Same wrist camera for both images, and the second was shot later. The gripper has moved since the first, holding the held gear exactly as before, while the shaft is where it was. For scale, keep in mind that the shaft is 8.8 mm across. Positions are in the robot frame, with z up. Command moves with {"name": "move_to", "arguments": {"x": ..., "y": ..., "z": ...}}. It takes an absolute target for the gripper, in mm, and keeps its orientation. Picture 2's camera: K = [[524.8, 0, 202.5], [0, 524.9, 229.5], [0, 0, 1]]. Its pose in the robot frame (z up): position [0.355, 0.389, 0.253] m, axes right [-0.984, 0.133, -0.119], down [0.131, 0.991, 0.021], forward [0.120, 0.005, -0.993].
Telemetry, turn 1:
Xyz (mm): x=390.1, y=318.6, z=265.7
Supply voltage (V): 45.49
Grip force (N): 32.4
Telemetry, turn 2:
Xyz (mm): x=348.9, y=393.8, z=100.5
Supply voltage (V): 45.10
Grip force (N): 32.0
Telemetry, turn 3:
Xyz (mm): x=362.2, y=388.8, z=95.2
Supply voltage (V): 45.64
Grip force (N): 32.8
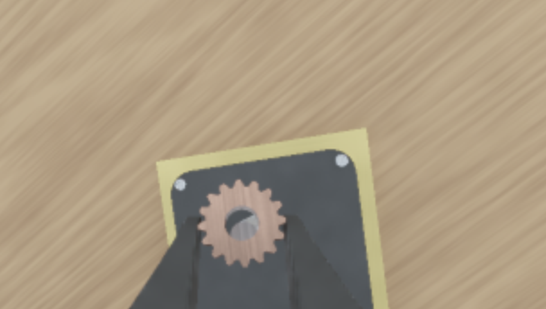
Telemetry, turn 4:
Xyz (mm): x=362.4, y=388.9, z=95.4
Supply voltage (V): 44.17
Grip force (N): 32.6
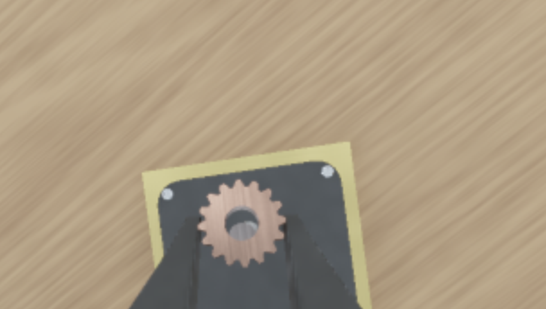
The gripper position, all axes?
x=362.4, y=388.9, z=95.4
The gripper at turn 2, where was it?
x=348.9, y=393.8, z=100.5
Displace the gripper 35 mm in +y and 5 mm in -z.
{"name": "move_to", "arguments": {"x": 362.4, "y": 423.9, "z": 90.4}}
